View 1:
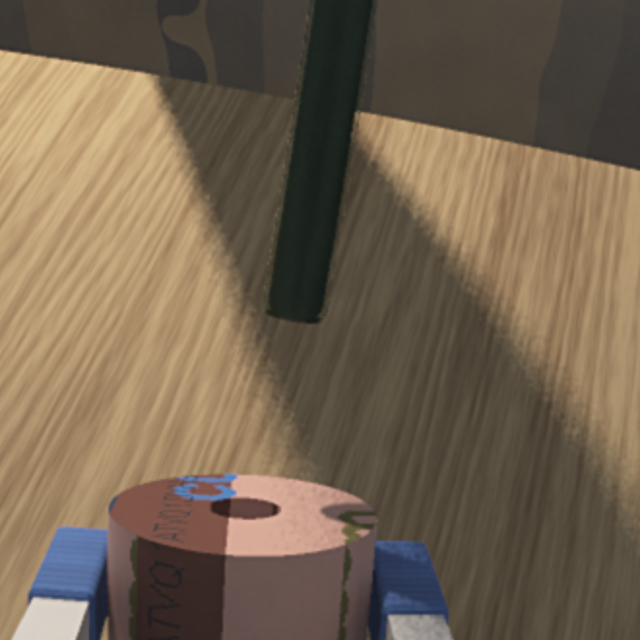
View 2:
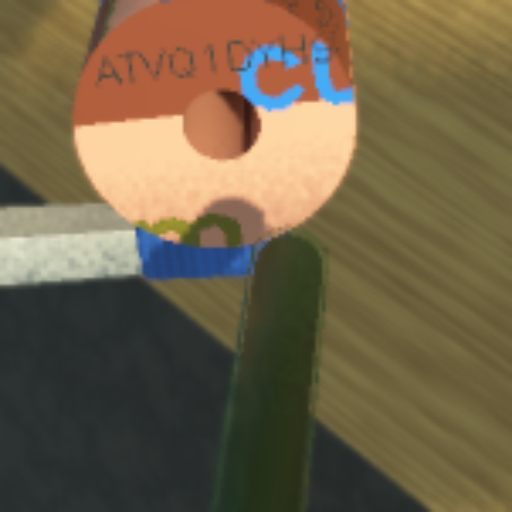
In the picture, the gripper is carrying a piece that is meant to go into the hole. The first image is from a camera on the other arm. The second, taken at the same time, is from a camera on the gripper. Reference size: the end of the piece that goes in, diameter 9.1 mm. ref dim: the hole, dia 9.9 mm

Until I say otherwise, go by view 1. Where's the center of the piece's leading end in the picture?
(293, 316)
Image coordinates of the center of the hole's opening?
(244, 508)
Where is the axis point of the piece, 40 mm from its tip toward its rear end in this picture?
(339, 27)
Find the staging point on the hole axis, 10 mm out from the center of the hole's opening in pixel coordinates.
(247, 436)
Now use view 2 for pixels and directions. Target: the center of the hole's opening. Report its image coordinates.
(221, 125)
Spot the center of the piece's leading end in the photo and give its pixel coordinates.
(290, 255)
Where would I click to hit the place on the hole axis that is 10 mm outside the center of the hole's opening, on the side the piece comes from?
(219, 159)
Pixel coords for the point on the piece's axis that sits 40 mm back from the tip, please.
(259, 498)
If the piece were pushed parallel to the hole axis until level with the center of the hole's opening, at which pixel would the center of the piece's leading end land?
(289, 158)
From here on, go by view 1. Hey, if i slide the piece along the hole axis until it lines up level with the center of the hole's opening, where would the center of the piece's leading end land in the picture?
(284, 493)
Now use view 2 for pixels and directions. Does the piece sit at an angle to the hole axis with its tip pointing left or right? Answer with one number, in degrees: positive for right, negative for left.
4
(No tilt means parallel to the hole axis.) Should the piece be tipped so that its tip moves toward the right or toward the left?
Its tip should move toward the left.
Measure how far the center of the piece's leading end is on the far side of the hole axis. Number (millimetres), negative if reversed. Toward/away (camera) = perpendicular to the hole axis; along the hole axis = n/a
4.3
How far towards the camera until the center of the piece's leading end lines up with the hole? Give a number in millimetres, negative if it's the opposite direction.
4.3
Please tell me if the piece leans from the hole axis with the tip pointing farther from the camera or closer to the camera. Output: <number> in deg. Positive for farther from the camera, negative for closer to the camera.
-7
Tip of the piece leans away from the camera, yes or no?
No
